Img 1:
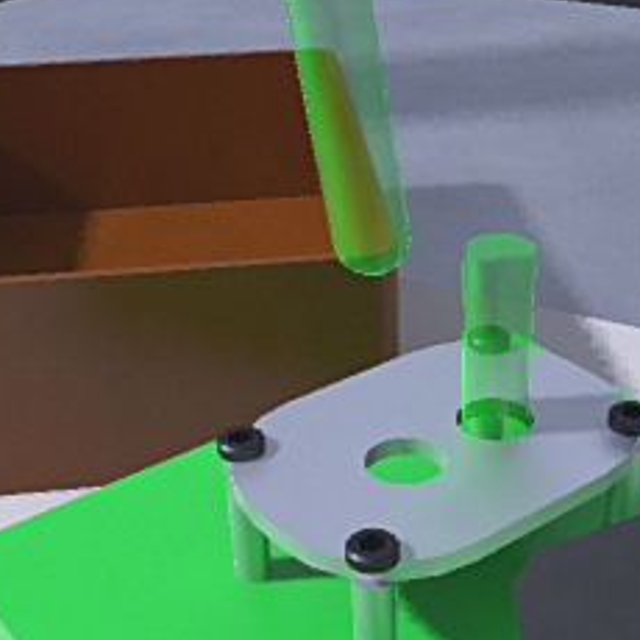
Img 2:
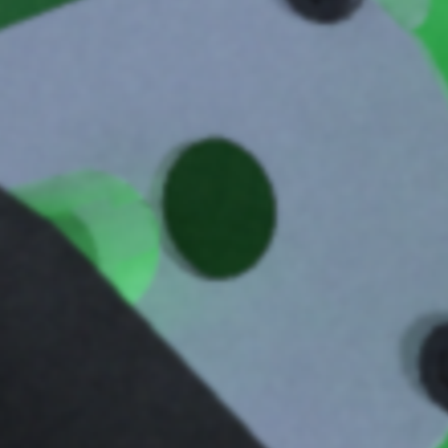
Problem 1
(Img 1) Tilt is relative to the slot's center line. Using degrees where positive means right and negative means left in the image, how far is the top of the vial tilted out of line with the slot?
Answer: -8°

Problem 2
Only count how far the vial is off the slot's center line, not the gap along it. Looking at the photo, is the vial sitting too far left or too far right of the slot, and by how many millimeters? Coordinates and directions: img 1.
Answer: Too far left, 2.8 mm
